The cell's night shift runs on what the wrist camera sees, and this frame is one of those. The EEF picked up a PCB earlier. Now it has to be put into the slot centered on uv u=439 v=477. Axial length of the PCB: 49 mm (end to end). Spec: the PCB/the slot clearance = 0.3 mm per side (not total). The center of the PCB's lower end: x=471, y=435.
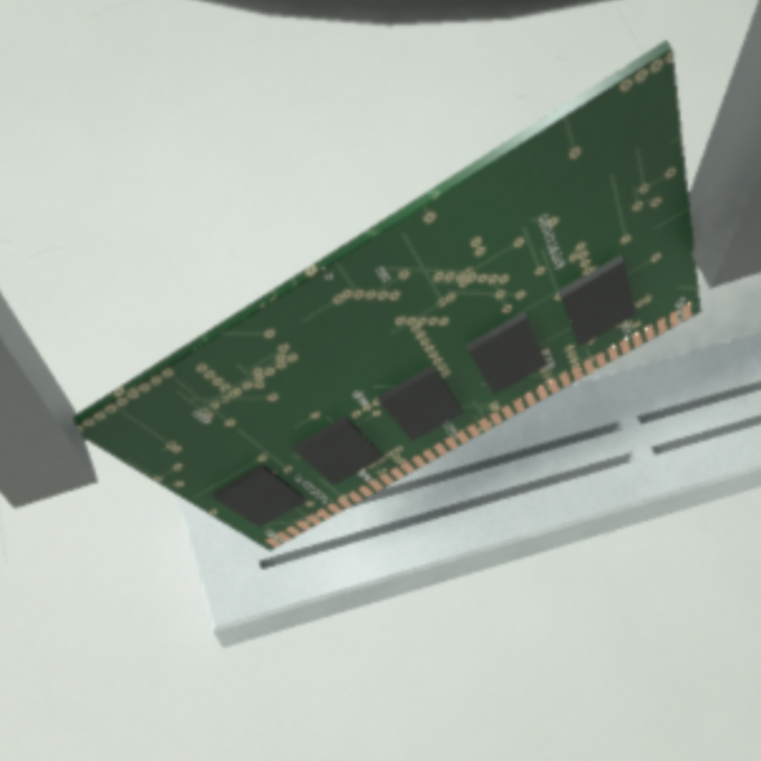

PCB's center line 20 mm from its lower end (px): x=429, y=375
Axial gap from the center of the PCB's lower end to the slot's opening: 34.6 mm
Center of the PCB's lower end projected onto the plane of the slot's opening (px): x=463, y=536
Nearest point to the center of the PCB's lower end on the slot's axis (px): x=442, y=366
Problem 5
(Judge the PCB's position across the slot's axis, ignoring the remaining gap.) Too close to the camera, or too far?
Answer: Too close.
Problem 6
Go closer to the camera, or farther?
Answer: Farther.
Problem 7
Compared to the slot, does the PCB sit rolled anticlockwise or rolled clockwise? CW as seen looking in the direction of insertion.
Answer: Anticlockwise
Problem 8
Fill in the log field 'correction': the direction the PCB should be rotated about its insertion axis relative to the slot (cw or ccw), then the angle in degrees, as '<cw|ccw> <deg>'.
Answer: cw 2.6
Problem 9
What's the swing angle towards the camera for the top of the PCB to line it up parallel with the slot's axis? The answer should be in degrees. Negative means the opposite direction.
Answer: -9.0
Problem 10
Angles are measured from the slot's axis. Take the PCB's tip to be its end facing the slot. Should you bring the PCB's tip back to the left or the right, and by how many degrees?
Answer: The left, 19.4°
